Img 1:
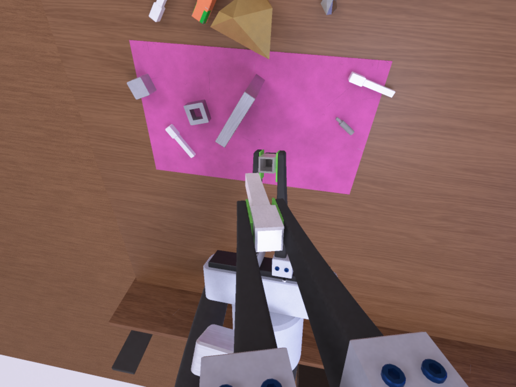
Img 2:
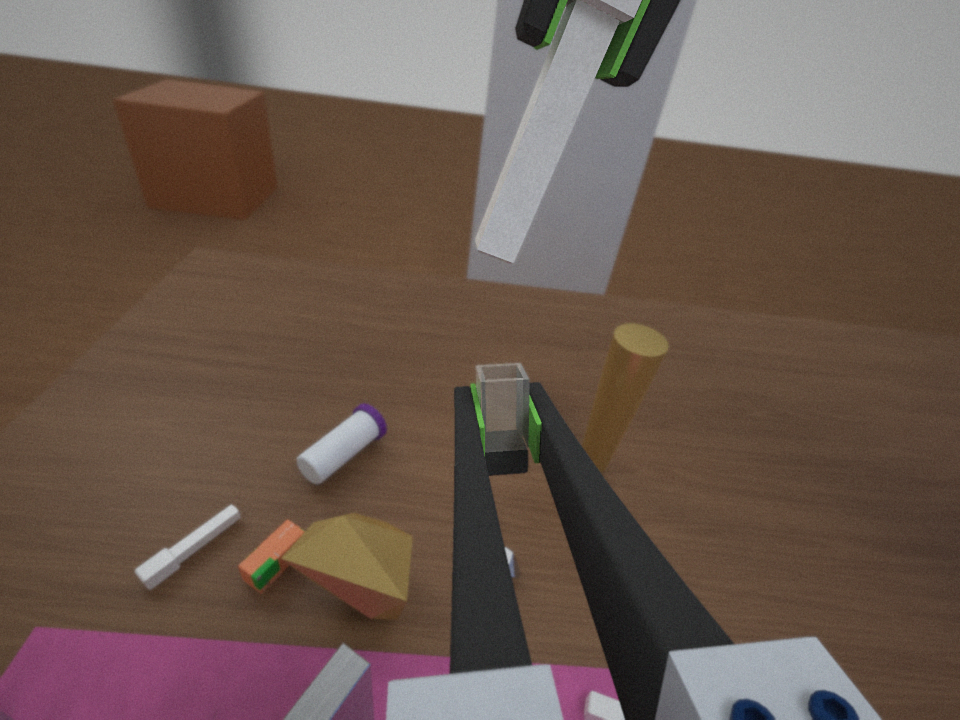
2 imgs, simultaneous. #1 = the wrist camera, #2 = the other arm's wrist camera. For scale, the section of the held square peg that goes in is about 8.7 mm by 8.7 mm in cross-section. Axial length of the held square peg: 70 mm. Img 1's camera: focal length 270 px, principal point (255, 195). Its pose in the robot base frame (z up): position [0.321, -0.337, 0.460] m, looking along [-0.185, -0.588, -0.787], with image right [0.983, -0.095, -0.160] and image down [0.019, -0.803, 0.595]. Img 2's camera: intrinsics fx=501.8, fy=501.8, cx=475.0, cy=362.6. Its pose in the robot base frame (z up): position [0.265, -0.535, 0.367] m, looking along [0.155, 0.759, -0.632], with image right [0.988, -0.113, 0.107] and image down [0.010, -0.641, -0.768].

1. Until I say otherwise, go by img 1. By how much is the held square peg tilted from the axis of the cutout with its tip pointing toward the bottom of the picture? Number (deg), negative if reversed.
-9

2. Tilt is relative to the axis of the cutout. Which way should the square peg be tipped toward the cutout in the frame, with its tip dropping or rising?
dropping

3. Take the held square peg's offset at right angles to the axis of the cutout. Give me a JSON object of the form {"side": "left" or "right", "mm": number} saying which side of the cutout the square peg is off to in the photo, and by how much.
{"side": "left", "mm": 2.5}

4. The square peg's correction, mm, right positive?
2.5 mm

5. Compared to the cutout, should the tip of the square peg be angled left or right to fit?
Right.

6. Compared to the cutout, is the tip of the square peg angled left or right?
Left.

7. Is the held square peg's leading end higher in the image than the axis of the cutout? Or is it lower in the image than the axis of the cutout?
lower

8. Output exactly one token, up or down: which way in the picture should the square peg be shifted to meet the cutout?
up
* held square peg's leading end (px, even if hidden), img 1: (251, 179)
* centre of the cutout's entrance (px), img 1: (266, 165)
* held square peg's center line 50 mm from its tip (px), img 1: (262, 216)
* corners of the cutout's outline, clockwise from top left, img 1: (260, 158), (272, 159), (272, 171), (260, 170)
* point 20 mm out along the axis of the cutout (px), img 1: (259, 170)
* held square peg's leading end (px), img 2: (492, 253)
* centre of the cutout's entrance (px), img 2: (501, 372)
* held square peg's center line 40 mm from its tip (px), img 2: (571, 63)
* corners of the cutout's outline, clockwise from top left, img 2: (481, 366), (516, 364), (523, 377), (485, 379)
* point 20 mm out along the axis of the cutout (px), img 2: (501, 295)
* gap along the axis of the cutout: 30.6 mm
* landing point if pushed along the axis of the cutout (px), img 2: (494, 378)
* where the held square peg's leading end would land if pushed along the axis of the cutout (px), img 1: (262, 170)

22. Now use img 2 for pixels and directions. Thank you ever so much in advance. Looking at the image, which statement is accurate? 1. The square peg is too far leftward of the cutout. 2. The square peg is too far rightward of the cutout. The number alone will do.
1

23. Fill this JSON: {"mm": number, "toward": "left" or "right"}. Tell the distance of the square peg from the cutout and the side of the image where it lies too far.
{"mm": 1.9, "toward": "left"}
